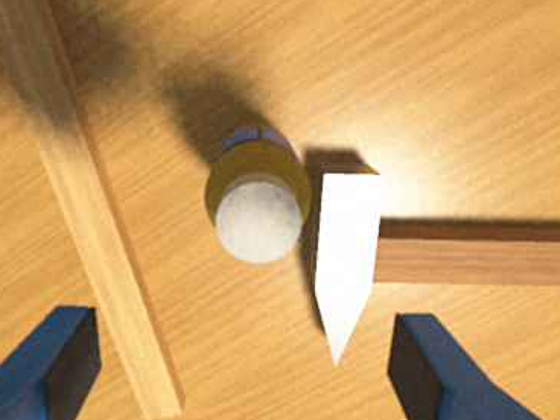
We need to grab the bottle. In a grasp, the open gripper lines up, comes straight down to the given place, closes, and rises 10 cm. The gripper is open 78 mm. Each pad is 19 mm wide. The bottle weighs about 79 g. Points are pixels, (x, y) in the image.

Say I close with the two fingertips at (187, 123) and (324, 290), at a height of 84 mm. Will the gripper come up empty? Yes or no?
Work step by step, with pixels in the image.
Way in: clear.
The fingers overlap it by 11 mm from their tips.
Width at the pads: 27 mm
Once gripped, the pads press on it head-on.
Weight: about 79 g
Center of mass: (257, 182), 1 mm horizontally from the middle of where it's gripped
The pads can hold that.
Answer: No
